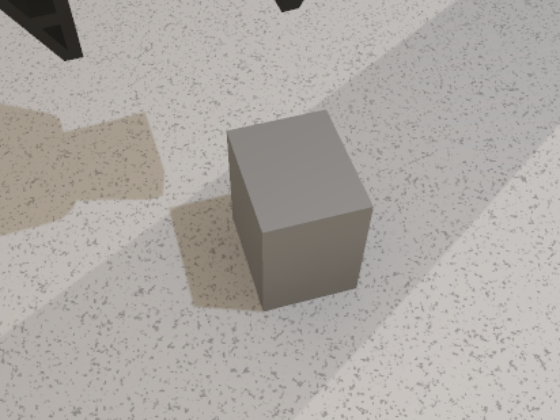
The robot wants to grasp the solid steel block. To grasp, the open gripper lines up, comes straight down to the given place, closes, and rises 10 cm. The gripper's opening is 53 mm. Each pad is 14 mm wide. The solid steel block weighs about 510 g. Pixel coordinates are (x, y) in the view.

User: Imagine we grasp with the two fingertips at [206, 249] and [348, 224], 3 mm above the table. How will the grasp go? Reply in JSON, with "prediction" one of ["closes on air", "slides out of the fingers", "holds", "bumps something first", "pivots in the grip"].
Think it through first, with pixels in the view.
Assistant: Way in: clear.
The fingers overlap it by 44 mm from their tips.
Width at the pads: 34 mm
Once gripped, the pads press on it head-on.
Weight: about 510 g
Center of mass: [294, 212], 5 mm horizontally from the middle of where it's gripped
The pads can hold that.
Answer: {"prediction": "holds"}
